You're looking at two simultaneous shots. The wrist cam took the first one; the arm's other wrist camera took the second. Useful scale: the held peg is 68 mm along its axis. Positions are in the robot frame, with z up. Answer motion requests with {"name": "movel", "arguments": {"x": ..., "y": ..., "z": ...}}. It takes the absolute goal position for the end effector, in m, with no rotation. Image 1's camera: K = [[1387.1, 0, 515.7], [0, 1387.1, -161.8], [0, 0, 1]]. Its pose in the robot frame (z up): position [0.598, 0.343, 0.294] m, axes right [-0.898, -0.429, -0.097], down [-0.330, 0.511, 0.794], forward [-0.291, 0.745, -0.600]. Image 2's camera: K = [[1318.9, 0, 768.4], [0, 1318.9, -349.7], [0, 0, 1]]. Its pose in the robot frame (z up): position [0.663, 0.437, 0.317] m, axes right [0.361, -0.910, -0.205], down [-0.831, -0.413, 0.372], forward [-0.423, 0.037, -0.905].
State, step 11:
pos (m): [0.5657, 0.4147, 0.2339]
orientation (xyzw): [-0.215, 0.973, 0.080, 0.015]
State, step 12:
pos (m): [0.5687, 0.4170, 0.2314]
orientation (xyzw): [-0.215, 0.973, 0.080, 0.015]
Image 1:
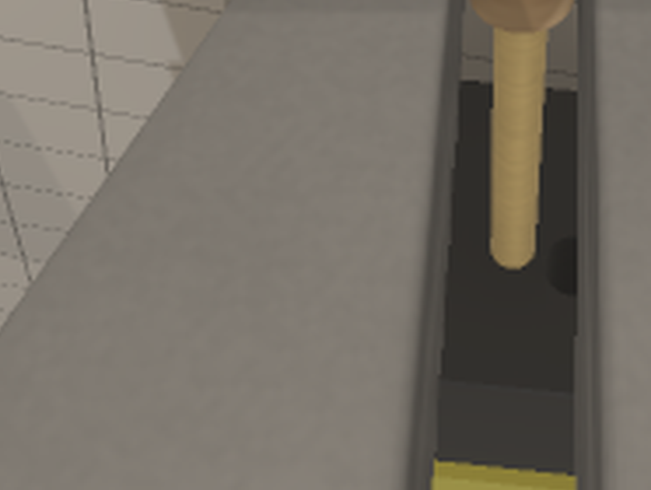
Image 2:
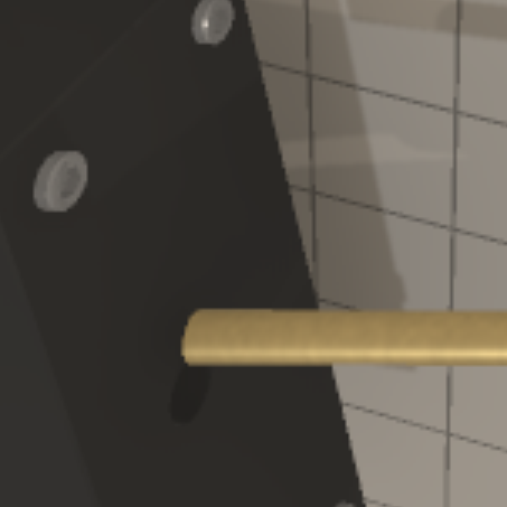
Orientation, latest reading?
[-0.215, 0.973, 0.080, 0.015]
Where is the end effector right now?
[0.5687, 0.4170, 0.2314]
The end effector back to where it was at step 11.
{"name": "movel", "arguments": {"x": 0.5657, "y": 0.4147, "z": 0.2339}}
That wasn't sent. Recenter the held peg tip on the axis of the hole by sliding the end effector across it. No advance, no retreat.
{"name": "movel", "arguments": {"x": 0.5633, "y": 0.4145, "z": 0.2320}}
